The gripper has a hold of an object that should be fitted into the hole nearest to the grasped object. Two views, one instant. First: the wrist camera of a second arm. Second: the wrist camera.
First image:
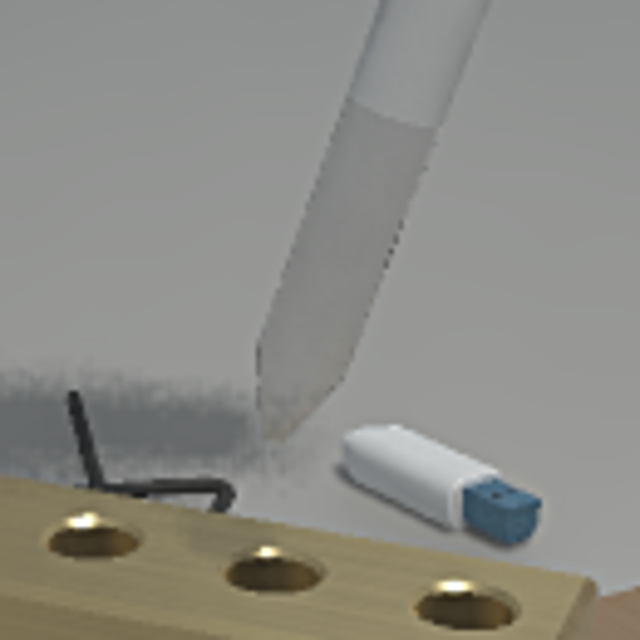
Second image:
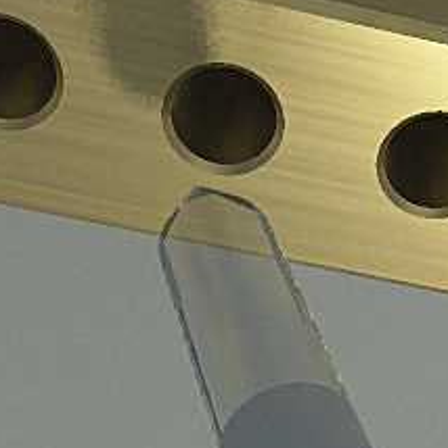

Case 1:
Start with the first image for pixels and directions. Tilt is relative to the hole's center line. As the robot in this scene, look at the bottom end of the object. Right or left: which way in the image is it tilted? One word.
left

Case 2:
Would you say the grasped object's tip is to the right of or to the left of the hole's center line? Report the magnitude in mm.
left, 1 mm

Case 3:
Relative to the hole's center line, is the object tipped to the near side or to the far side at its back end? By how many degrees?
near side, 0.6 deg
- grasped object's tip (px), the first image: [272, 437]
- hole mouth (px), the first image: [272, 570]
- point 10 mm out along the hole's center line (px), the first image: [276, 496]
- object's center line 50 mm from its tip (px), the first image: [423, 31]
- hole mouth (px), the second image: [223, 120]
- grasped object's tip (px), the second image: [198, 198]
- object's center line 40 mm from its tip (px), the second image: [286, 431]
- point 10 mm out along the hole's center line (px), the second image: [214, 163]
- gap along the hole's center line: 18 mm
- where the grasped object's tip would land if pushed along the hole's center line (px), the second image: [215, 120]
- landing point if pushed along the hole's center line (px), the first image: [265, 569]

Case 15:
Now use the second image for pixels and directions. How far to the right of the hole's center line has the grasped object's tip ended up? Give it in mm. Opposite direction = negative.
-1

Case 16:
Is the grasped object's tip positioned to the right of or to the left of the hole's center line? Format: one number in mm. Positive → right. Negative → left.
-1
